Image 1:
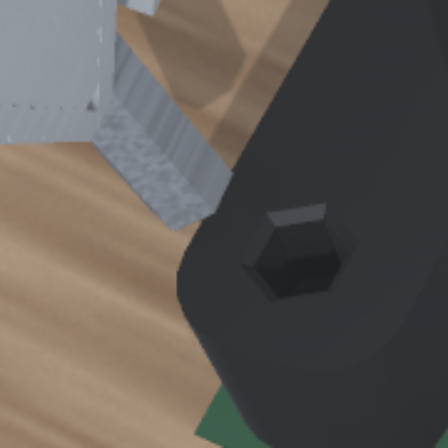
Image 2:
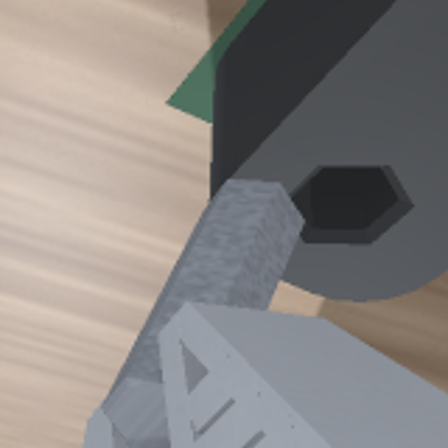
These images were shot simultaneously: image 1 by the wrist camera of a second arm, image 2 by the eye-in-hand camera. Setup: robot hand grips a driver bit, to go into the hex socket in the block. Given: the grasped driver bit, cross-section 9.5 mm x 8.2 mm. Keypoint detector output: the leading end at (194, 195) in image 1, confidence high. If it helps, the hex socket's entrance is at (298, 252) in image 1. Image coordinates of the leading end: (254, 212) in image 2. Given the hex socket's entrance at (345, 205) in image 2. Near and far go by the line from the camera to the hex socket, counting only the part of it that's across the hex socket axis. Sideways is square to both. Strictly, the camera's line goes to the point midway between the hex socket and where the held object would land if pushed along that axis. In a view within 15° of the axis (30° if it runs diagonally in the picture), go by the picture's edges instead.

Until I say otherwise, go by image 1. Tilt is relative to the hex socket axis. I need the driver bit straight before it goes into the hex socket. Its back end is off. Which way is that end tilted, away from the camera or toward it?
Away from the camera.

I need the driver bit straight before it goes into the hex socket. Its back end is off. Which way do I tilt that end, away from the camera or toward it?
Toward the camera.

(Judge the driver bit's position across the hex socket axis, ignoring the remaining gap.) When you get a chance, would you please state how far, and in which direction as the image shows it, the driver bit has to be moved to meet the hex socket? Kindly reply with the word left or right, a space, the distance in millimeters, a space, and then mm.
right 7.0 mm

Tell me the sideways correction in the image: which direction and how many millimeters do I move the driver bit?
Right, 7.0 mm

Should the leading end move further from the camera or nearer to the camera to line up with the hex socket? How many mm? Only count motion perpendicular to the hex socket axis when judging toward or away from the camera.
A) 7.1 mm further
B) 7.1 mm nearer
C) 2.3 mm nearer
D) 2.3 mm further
B

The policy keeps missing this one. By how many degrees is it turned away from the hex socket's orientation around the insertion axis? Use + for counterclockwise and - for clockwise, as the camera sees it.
5.5°

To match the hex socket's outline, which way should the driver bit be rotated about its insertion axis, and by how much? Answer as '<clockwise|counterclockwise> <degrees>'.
clockwise 5.5
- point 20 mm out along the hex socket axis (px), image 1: (246, 132)
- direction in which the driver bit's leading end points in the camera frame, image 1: [0.43, 0.46, 0.78]
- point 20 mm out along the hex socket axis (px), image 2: (354, 354)
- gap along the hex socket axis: 6.1 mm
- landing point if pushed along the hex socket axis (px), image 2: (254, 171)
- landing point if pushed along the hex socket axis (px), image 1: (211, 230)
